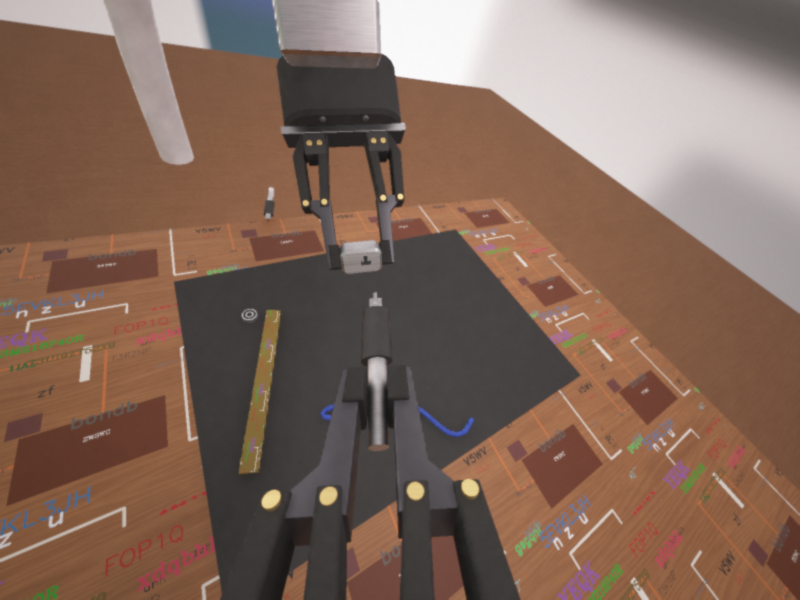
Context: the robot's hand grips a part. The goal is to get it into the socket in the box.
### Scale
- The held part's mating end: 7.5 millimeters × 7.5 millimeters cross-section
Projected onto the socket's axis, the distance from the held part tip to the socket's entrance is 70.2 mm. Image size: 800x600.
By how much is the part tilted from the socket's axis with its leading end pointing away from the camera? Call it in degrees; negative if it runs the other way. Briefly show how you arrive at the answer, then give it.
If it were straight, the part would be seen about 35° from end-on
It's seen about 39° from end-on
Its back end leans 39 - 35 = 4° farther from the camera, so its leading end points closer to the camera
Final answer: -4

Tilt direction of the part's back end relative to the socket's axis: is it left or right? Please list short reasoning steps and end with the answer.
Leading end at (375, 297)
50 mm back along its center line: (376, 359)
If it were straight, that would be at (388, 353)
The difference has a component of 13.2 px left
At about 2.03 px/mm, that's 13.2 / 2.03 = 6.5 mm
Its back end leans asin(6.5 / 50) = 7° that way, so its leading end points right
Final answer: left

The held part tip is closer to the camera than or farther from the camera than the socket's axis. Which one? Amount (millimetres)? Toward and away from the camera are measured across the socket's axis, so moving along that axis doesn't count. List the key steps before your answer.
Leading end at (375, 297), socket at (365, 260)
Gap along the axis ≈ 70.2 mm
Pushed straight in, it lands at (364, 250)
Its miss has a component of 10.1 px closer to the camera
Scale that way ≈ 1.08 px/mm
Offset = 10.1 / 1.08 = 9.4 mm
Final answer: closer, 9.4 mm
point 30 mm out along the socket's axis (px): (369, 278)
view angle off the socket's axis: 27 degrees
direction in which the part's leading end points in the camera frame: [-0.08, -0.63, 0.77]
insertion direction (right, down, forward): [-0.20, -0.56, 0.80]
